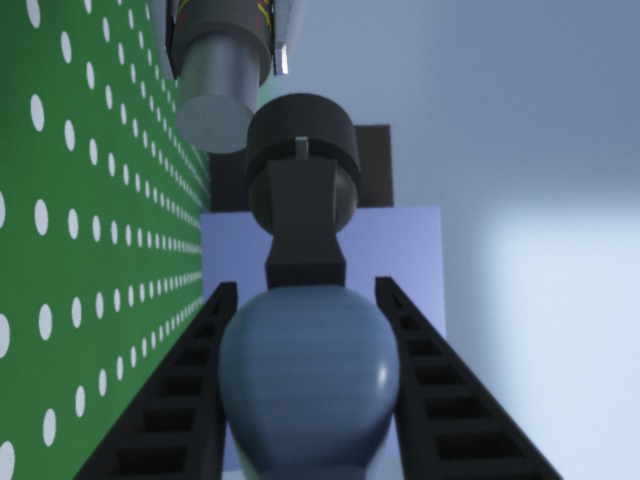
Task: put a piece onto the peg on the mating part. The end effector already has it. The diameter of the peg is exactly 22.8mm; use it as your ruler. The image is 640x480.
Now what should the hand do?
Swing the piece's rear end 8 degrees away from the viewer, pivoting on its leading end. Move the piece 23 mm to the left and 4 mm away from the viewer. Then slide it straight on.
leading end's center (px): (301, 138)
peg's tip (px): (217, 125)
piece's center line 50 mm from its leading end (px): (306, 284)
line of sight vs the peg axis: 46 degrees
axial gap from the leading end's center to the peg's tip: 7 mm
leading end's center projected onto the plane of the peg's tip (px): (300, 119)
